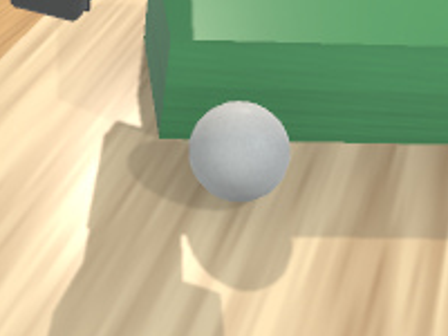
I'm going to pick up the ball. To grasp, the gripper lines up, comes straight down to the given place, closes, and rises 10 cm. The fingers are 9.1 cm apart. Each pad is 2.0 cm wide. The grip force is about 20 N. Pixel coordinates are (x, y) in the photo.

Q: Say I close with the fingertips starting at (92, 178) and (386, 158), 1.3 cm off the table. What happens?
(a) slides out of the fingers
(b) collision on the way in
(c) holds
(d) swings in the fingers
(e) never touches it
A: c
